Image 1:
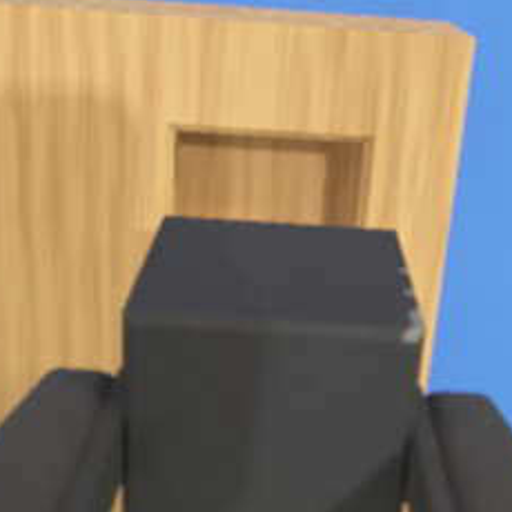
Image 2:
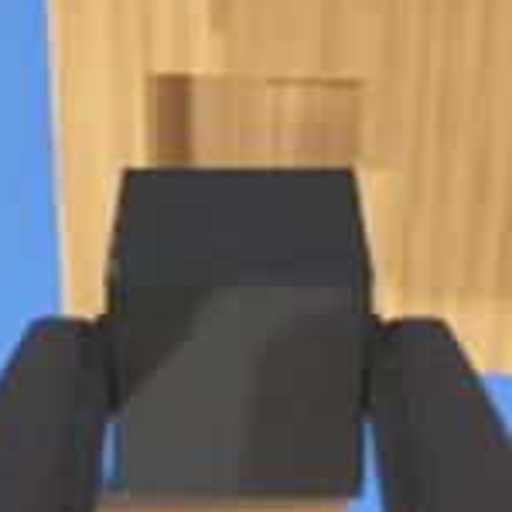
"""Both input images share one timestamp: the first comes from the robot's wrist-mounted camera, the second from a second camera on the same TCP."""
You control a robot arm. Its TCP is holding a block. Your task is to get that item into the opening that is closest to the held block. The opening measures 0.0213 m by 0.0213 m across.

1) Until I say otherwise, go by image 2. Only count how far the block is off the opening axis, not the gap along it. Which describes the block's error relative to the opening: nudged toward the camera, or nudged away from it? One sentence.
It's nudged toward the camera.

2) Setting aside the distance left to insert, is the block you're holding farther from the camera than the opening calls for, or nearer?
Nearer

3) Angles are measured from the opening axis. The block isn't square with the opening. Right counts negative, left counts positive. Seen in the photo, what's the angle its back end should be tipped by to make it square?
3°

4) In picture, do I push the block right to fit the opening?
Yes
